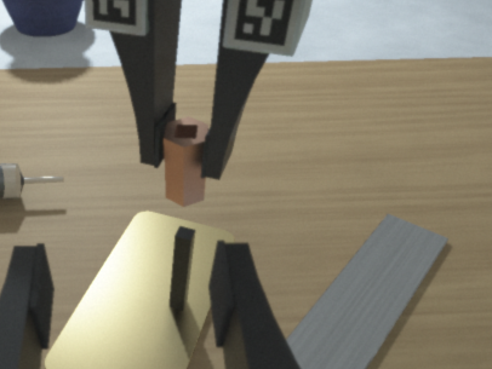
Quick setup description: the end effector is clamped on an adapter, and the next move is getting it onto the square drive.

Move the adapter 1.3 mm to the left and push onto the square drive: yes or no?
No. That move goes the wrong way. Swing the adapter's back end 3.4° to the right and 9.6° away from the viewer, pivoting on its leading end. Twist it 12.2° clockwise, as seen from its back end. Shift the adapter 1.3 mm to the right. Then push it straight on.
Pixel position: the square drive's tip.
[185, 232]
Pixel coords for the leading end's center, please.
[185, 191]
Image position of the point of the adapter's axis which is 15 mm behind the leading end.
[186, 159]
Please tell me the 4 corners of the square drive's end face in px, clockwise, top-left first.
[179, 225], [196, 229], [191, 240], [174, 235]
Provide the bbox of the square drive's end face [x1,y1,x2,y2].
[174, 225, 196, 240]
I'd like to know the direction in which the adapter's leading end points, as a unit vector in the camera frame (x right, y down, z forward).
[0.09, 0.64, 0.76]
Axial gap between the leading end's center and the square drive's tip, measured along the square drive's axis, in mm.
18.3 mm
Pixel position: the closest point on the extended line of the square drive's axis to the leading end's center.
[189, 192]
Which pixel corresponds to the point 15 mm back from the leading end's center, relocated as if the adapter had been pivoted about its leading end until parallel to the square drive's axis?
[189, 154]
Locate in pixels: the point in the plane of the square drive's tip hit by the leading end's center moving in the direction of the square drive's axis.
[181, 231]
